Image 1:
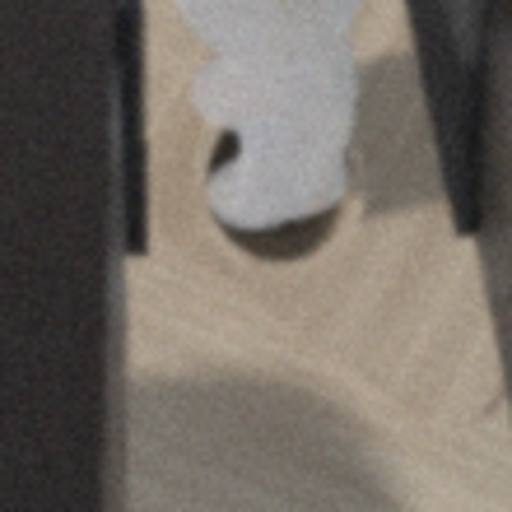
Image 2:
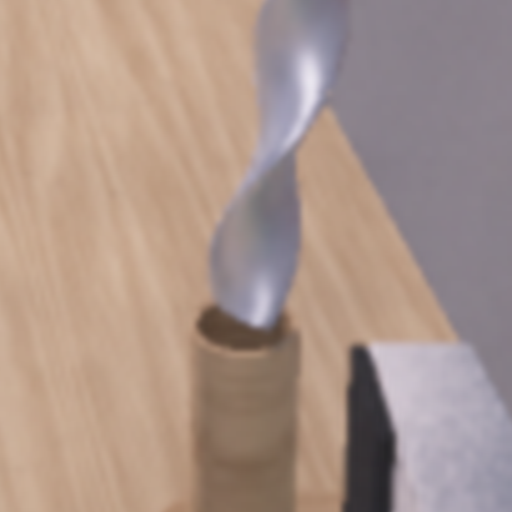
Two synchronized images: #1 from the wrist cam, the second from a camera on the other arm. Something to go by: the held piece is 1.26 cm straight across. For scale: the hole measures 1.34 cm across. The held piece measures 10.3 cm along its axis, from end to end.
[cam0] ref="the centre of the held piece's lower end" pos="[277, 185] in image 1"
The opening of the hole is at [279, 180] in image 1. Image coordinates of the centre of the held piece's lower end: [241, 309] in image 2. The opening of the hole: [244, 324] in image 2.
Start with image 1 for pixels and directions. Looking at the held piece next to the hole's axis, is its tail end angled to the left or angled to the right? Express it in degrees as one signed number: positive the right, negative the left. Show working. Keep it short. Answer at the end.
Leading end at [277, 185]
30 mm back along its center line: [273, 90]
If it were straight, that would be at [291, 205]
The difference has a component of 16.6 px to the left
At about 13.27 px/mm, that's 16.6 / 13.27 = 1.3 mm
Its tail end leans asin(1.3 / 30) = 2° that way, so its leading end points to the right
Final answer: -2

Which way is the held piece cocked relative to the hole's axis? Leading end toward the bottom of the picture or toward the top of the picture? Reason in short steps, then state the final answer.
Leading end at [277, 185]
30 mm back along its center line: [273, 90]
If it were straight, that would be at [291, 205]
The difference has a component of 114.6 px toward the top of the picture
At about 14.57 px/mm, that's 114.6 / 14.57 = 7.9 mm
Its tail end leans asin(7.9 / 30) = 15° that way, so its leading end points toward the bottom of the picture
Final answer: down
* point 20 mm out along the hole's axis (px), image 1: [288, 192]
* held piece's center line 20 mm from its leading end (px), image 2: [270, 175]
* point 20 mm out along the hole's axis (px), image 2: [245, 200]
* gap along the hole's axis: 2.5 mm
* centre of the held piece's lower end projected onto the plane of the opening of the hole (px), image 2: [241, 324]
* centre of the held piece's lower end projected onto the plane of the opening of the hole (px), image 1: [276, 184]
